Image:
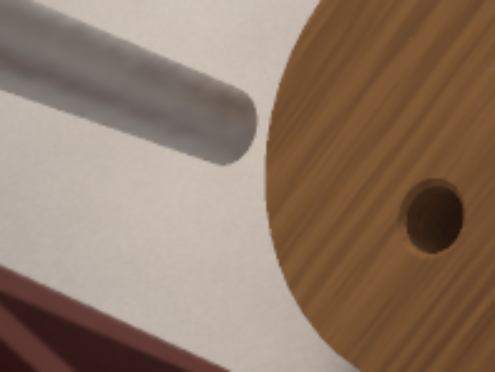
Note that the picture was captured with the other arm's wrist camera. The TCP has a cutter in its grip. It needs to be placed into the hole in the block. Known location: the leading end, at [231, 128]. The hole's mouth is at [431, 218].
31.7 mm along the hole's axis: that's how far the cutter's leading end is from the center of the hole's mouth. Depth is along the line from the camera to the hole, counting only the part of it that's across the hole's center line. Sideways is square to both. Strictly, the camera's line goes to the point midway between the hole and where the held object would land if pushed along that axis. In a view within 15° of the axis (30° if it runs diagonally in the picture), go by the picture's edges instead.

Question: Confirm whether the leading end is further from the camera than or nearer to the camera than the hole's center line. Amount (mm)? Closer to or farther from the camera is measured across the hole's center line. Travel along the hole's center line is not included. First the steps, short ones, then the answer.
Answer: Leading end at [231, 128], hole at [431, 218]
Gap along the axis ≈ 31.7 mm
Pushed straight in, it lands at [421, 203]
Its miss has a component of 13.9 px further from the camera
Scale that way ≈ 7.33 px/mm
Offset = 13.9 / 7.33 = 1.9 mm
Answer: further, 1.9 mm

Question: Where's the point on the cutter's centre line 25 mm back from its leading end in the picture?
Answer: [9, 42]

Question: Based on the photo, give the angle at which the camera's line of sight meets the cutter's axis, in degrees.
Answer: 43 degrees

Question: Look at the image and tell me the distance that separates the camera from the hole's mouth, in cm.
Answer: 16.0 cm

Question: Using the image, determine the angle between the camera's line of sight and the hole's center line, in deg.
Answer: 35 degrees

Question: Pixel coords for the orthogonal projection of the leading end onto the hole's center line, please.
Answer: [242, 146]
